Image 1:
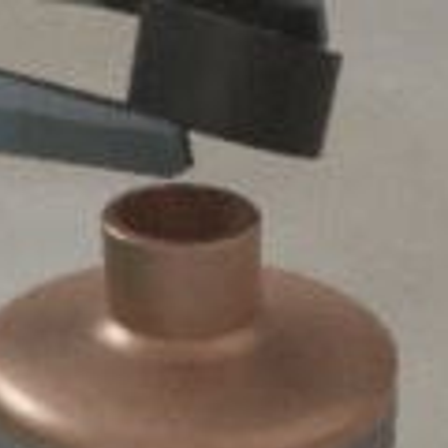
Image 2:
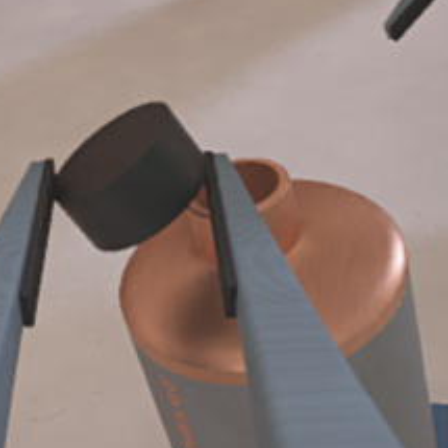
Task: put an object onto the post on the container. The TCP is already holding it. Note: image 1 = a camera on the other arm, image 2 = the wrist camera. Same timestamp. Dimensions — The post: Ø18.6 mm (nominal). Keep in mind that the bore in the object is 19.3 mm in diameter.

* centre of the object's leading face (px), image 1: x=224, y=131
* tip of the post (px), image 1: x=181, y=213
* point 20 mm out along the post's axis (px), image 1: x=172, y=21
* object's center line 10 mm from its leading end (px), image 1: x=242, y=39
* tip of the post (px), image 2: x=236, y=185
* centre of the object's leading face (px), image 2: x=149, y=200
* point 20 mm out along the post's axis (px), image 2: x=209, y=83
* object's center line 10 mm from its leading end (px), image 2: x=114, y=156
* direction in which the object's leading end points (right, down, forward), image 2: [0.58, 0.75, 0.33]
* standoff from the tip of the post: 4.1 mm
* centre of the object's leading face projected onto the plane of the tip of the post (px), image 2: x=155, y=219
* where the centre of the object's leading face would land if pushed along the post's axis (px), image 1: x=225, y=166
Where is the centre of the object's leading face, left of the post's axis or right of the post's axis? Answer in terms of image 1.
right
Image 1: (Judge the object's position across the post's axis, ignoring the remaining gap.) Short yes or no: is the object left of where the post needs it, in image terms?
No
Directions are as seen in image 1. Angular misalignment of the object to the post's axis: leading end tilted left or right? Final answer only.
left
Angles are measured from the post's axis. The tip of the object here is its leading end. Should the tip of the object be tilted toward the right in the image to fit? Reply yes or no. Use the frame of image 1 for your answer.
yes
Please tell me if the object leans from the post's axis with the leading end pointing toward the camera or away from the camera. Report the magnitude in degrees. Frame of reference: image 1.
14° toward
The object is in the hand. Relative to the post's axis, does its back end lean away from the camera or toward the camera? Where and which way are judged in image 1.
away
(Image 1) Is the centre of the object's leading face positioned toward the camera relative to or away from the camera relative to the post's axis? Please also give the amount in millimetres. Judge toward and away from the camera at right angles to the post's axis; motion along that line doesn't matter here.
14.2 mm away
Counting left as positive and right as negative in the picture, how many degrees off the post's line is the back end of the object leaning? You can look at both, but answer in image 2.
19°
